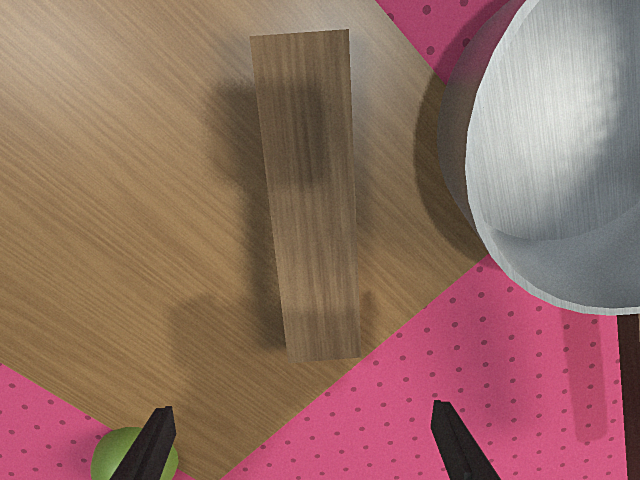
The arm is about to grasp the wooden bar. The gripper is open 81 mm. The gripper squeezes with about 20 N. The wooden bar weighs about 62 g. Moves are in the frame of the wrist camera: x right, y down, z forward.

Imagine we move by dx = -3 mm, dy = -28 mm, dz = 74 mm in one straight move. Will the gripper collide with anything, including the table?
No.

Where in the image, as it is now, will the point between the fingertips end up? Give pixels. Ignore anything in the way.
(304, 294)
